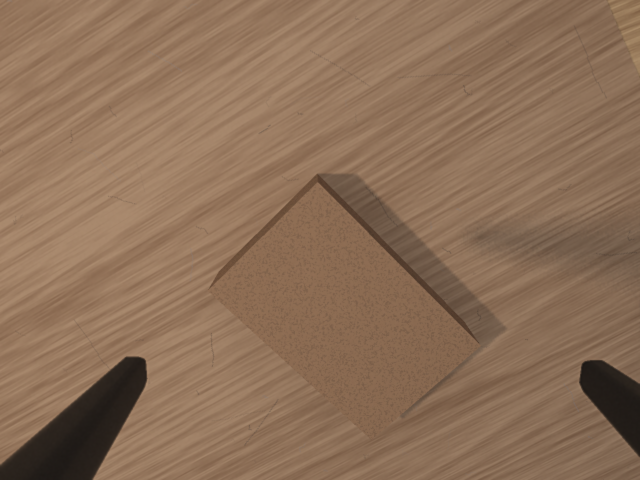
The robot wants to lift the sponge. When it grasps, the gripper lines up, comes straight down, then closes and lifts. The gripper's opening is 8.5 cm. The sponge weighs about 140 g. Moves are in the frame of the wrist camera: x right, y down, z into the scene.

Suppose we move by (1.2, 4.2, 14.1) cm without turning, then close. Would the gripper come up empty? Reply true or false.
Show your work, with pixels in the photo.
Open fingertips: (271, 389) and (458, 391)
Their height above the table: 2.1 cm
Way in: clear.
The fingers overlap it by 0.7 cm from their tips.
They meet a corner or a slope.
That's too steep for friction to hold.
Answer: true
